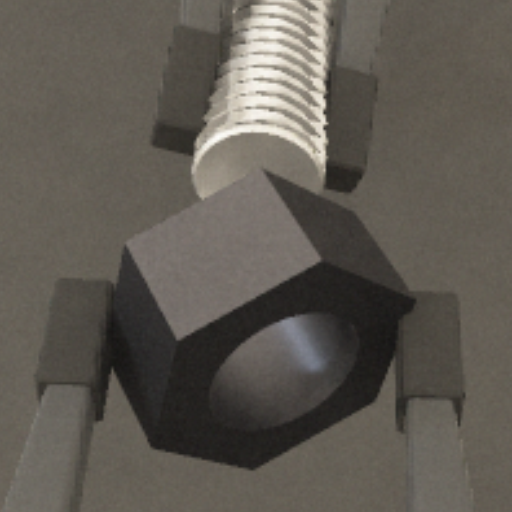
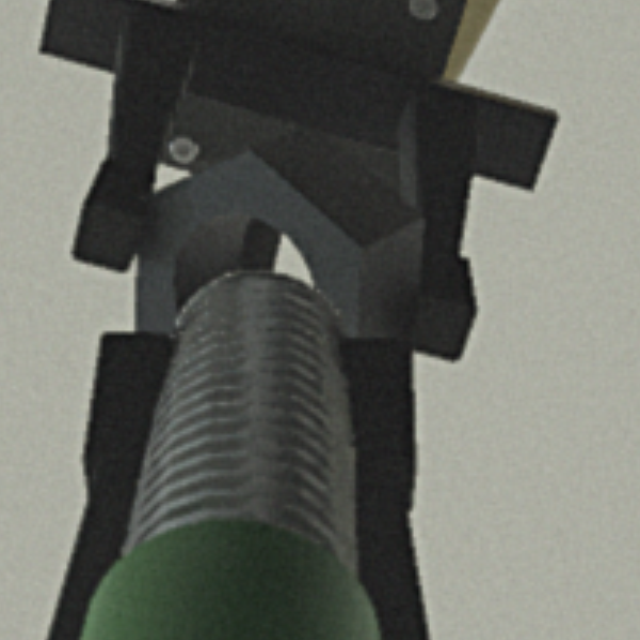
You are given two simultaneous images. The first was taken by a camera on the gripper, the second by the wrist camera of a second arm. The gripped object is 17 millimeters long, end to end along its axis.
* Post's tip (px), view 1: (257, 181)
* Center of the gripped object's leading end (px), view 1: (229, 279)
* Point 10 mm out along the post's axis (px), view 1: (253, 229)
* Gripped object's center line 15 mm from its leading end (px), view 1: (278, 362)
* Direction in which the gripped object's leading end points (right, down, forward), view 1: [-0.43, -0.70, 0.57]
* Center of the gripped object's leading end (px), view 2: (242, 295)
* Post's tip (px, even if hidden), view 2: (260, 350)
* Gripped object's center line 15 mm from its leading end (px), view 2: (300, 267)
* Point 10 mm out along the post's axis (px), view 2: (264, 313)
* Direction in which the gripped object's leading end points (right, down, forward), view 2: [-0.46, 0.29, -0.84]
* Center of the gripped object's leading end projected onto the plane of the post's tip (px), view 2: (231, 383)
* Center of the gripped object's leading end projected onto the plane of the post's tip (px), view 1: (243, 155)

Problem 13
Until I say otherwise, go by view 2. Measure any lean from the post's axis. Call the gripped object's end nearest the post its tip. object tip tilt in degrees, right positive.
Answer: -27.9

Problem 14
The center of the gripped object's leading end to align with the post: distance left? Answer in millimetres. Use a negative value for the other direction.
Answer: -2.8

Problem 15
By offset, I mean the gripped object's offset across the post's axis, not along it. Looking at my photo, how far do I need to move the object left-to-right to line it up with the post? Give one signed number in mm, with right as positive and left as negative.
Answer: +2.8 mm

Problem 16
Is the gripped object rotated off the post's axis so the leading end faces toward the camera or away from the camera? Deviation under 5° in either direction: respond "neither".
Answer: neither

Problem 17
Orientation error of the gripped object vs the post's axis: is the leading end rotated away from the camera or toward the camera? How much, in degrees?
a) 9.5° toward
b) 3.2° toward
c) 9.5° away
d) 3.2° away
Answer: b

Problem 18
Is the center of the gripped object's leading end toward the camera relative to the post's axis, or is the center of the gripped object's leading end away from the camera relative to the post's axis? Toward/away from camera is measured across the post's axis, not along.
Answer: Away

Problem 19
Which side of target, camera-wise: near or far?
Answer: Far.

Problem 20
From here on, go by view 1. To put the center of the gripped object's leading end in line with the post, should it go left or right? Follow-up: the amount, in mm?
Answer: Right, 2.5 mm

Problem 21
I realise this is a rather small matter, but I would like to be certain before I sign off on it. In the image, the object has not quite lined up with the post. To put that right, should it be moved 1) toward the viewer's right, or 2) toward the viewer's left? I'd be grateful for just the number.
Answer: 1
